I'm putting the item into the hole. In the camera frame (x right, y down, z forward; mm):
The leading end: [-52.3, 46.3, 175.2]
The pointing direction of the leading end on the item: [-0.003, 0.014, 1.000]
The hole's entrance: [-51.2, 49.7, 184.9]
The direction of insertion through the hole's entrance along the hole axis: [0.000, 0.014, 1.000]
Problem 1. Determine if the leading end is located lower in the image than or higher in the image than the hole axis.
Higher
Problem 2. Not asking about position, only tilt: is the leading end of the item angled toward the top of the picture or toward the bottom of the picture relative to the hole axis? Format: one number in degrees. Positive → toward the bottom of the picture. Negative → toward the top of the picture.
0
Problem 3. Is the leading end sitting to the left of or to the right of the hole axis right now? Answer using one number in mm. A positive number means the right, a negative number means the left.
-1
